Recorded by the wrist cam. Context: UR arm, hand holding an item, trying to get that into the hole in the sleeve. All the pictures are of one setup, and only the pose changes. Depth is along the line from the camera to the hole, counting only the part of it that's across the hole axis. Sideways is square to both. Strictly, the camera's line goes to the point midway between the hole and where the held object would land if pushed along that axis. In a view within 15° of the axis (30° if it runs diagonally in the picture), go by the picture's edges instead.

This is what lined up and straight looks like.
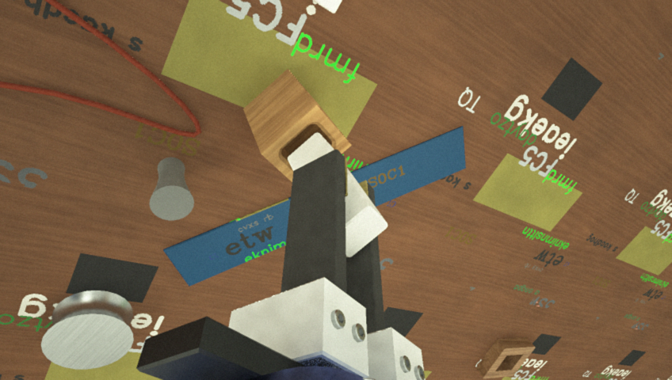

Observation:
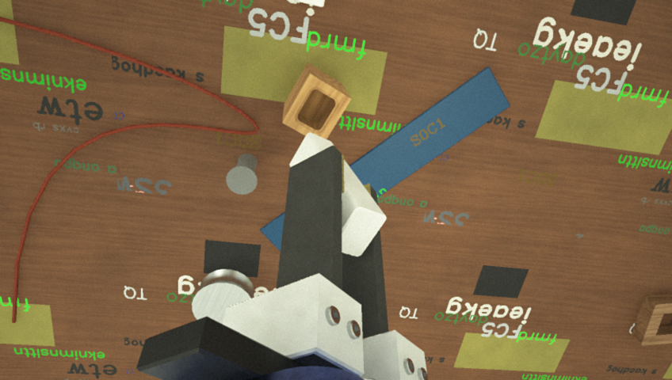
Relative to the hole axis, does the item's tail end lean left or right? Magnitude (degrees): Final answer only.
right, 14 degrees
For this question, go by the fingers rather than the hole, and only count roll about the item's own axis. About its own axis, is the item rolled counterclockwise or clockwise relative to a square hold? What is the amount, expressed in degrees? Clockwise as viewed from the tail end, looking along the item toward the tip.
counterclockwise, 21 degrees
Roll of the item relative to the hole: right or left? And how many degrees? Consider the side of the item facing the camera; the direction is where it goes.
left, 1 degree
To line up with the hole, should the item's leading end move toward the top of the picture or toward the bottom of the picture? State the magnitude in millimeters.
up, 4.6 mm
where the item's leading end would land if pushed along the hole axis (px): (307, 119)

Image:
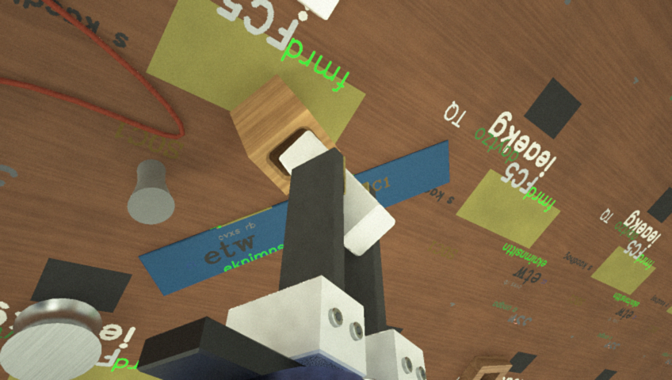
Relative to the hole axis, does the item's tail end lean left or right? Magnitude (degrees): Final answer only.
right, 4 degrees
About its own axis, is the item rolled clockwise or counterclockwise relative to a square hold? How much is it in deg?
0 degrees
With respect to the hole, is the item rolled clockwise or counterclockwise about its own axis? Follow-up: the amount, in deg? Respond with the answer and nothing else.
counterclockwise, 4 degrees
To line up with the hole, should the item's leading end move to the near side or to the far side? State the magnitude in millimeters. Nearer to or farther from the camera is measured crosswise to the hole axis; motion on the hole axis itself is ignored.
far side, 0.6 mm
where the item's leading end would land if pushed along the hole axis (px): (300, 150)

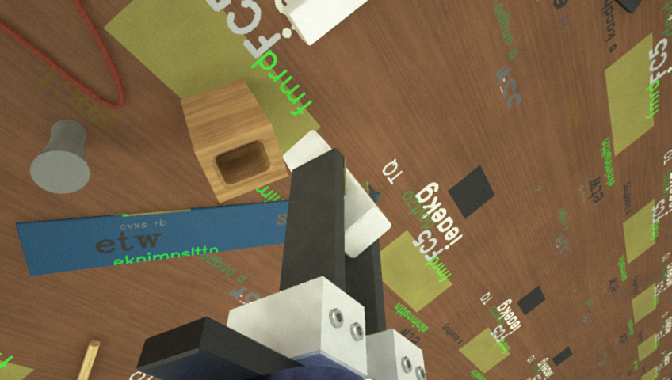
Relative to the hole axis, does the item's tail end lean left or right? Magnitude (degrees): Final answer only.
0 degrees
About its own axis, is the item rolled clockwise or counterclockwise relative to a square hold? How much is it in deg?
0 degrees
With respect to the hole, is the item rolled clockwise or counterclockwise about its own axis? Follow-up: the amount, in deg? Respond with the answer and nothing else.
counterclockwise, 24 degrees
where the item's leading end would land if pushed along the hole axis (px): (305, 150)

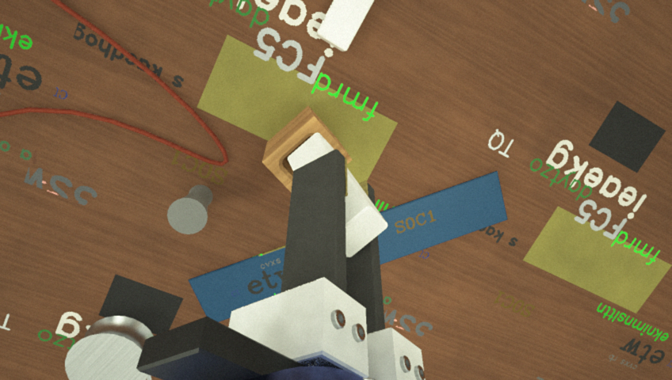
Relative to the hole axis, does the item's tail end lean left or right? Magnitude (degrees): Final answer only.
right, 13 degrees
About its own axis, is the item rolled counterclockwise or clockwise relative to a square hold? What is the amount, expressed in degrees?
0 degrees
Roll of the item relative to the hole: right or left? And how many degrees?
0 degrees
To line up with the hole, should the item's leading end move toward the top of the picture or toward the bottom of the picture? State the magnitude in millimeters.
down, 4.9 mm
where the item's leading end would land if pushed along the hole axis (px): (309, 149)

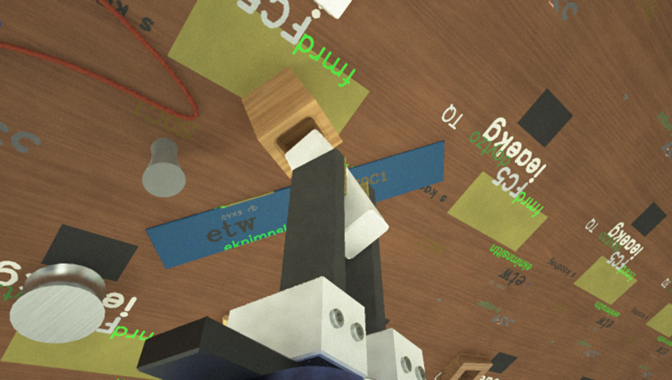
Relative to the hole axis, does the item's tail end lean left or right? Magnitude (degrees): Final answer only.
0 degrees
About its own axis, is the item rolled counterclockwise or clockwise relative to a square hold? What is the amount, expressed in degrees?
0 degrees
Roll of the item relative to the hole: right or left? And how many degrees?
left, 7 degrees
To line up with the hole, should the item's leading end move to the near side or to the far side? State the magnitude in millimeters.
far side, 3.7 mm
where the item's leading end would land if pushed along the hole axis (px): (298, 134)

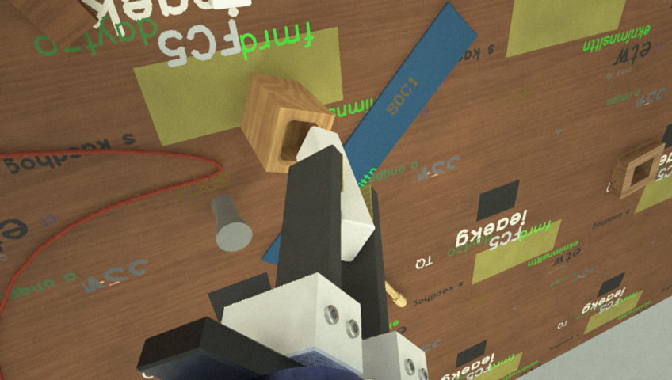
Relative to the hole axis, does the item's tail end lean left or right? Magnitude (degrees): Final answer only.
left, 13 degrees
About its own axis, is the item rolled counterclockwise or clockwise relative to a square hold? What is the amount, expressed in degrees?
counterclockwise, 29 degrees
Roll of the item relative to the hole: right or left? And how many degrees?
right, 7 degrees
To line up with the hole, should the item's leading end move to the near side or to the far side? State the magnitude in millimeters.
far side, 2.7 mm
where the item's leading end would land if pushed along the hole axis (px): (305, 132)

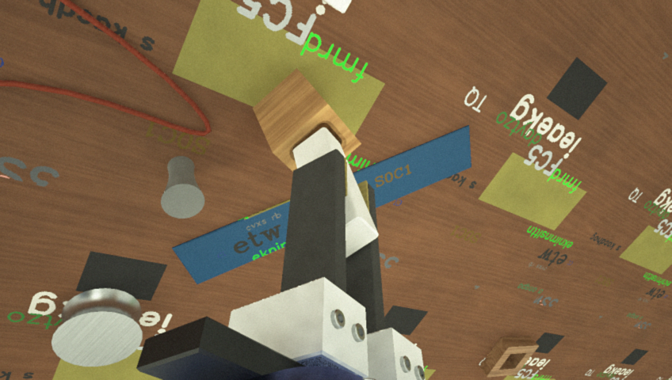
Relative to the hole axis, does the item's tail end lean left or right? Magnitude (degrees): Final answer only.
left, 8 degrees
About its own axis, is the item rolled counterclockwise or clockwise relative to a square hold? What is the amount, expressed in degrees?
0 degrees
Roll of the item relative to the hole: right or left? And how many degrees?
0 degrees
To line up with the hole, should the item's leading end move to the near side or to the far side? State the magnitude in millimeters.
far side, 3.3 mm
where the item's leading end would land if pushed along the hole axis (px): (313, 142)
